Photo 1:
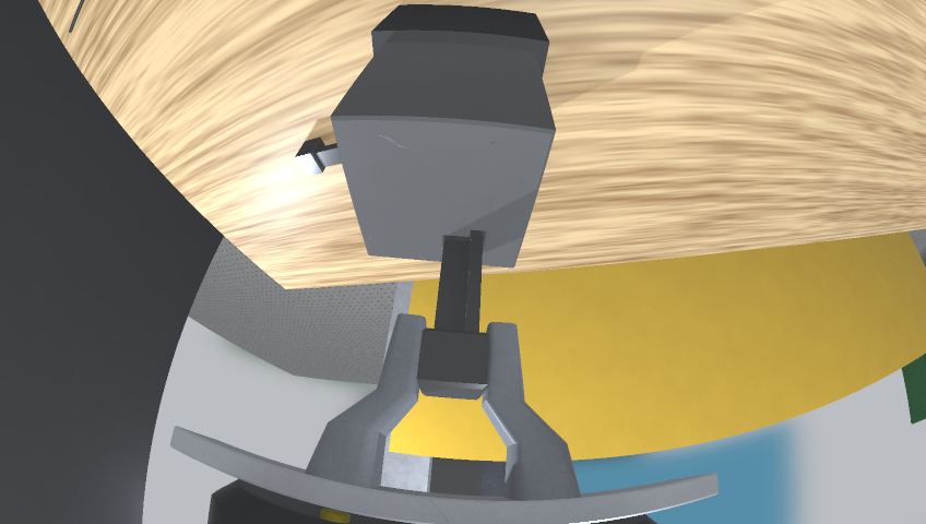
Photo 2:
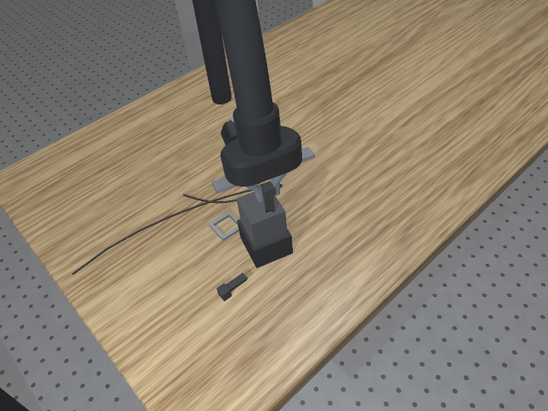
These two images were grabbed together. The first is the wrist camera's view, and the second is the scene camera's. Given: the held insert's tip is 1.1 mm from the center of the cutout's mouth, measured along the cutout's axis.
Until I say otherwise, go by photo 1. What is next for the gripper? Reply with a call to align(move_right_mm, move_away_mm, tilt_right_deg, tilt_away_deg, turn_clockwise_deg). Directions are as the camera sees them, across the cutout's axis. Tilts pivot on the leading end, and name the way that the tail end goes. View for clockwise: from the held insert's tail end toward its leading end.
align(0.1, 0.1, 0, 0, 0)
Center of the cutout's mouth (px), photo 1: (463, 242)
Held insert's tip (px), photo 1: (462, 245)
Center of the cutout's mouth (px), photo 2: (269, 209)
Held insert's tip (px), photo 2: (269, 209)
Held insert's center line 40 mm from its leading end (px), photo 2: (267, 188)
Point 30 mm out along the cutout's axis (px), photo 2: (267, 194)
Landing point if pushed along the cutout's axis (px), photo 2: (269, 209)
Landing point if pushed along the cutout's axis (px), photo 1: (463, 242)
